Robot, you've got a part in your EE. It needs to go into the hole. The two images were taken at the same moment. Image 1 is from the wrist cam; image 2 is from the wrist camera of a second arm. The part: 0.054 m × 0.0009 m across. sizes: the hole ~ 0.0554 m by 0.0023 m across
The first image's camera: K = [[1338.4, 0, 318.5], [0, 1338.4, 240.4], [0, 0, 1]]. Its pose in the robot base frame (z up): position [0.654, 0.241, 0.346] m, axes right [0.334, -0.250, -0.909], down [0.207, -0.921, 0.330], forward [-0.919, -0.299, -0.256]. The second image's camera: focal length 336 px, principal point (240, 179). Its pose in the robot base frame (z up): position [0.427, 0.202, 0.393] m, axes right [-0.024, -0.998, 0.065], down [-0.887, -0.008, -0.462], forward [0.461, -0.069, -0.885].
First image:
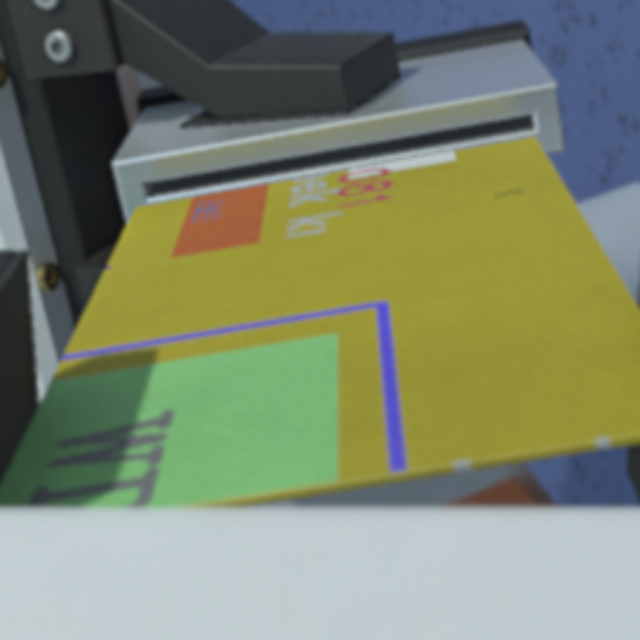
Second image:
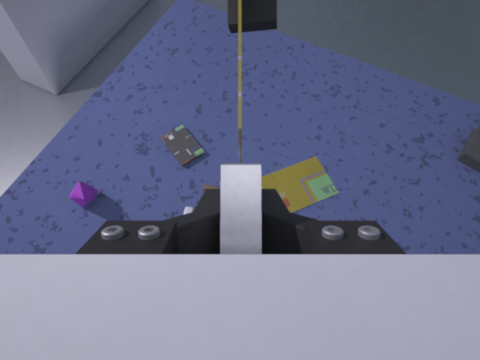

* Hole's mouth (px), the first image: (338, 157)
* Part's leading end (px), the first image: (334, 174)
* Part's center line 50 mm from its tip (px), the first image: (334, 309)
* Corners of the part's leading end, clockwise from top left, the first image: (146, 204), (524, 137), (525, 144), (147, 211)
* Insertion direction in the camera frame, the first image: [0.01, -0.31, 0.95]
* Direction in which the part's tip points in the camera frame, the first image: [0.01, -0.31, 0.95]
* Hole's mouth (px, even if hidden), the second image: (240, 178)
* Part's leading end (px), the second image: (240, 149)
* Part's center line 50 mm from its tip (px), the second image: (240, 12)
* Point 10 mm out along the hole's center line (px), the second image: (240, 149)
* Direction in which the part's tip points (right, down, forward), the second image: [0.00, 0.99, -0.12]
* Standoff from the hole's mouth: 9.8 mm
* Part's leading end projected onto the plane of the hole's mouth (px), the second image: (240, 178)
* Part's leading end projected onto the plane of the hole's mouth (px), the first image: (334, 156)
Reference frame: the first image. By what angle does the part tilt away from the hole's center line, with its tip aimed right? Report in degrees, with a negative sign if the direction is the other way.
0
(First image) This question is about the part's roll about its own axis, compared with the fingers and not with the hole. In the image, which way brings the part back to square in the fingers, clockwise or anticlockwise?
clockwise
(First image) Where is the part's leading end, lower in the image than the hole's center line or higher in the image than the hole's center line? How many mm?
Higher, 0.2 mm
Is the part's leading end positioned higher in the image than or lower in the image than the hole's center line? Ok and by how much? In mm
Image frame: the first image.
Higher, 0.2 mm
